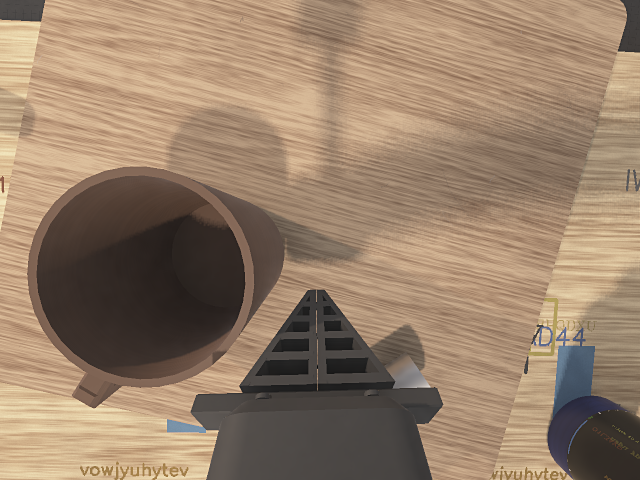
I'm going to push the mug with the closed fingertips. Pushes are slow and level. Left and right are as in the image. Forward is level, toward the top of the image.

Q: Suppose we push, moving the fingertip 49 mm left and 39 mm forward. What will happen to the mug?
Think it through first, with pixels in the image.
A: The push goes from (316, 295) to (224, 224).
In the image, it goes mostly left.
The center of mass is at (199, 269). Projected to the push's height, it's at (183, 274).
The push's line passes above the center of mass.
Pushing left, above the center of mass, turns it counterclockwise.
Answer: It slides, and turns counterclockwise by about 25° (seen from above).
